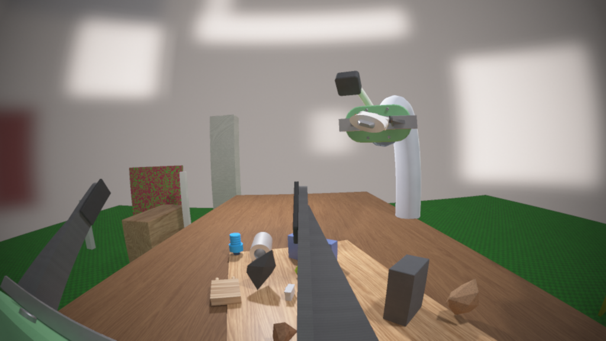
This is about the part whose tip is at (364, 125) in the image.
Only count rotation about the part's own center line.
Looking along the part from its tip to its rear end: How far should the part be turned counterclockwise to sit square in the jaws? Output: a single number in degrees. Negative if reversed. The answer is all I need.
+17
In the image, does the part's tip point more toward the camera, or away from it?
toward
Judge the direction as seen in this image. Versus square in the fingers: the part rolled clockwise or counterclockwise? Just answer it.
clockwise
